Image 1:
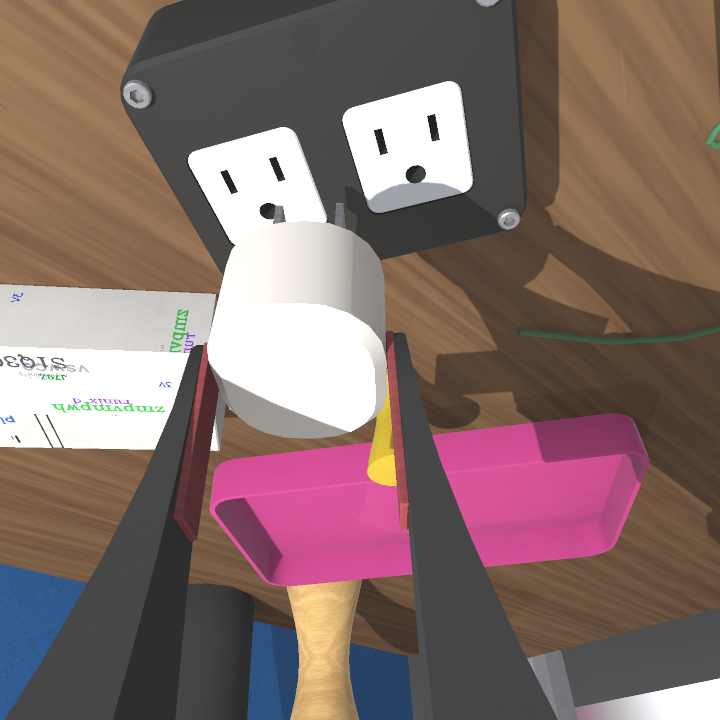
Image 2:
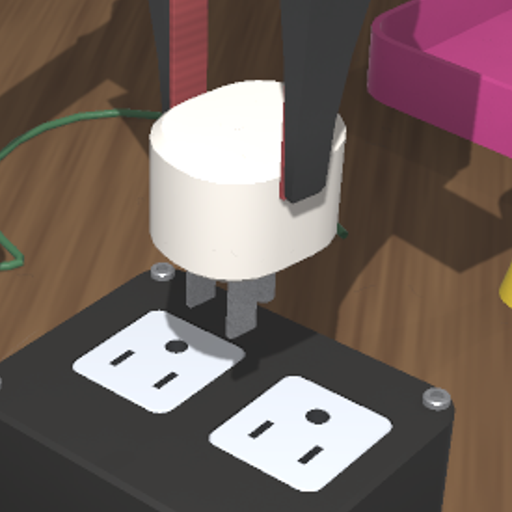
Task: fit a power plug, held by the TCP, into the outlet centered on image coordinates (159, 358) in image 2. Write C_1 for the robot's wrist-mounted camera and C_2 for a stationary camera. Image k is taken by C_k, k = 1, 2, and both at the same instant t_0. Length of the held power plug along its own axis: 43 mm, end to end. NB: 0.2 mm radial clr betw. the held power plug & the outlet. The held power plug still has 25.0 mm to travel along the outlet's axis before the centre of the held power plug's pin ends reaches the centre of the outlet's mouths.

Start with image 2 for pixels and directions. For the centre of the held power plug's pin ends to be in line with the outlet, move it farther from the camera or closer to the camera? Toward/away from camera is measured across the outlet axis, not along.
farther

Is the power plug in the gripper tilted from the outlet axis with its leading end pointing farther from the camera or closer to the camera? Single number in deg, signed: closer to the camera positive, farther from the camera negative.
-3

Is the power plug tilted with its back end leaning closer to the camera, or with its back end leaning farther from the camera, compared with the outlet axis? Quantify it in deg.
closer, 3 degrees

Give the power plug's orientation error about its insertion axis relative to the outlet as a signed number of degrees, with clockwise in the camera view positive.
12°

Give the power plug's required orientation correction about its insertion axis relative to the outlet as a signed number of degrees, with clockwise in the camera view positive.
-12°
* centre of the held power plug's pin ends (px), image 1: x=314, y=235
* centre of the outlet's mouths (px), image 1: x=411, y=153
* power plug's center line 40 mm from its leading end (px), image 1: x=300, y=375
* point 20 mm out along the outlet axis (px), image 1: x=420, y=203
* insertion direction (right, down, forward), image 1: [-0.04, -0.76, 0.64]
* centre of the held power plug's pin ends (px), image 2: x=240, y=307
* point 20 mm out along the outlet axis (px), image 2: x=157, y=282
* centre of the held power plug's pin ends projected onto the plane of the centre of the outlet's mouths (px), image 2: x=237, y=405
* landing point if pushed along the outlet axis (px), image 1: x=314, y=171
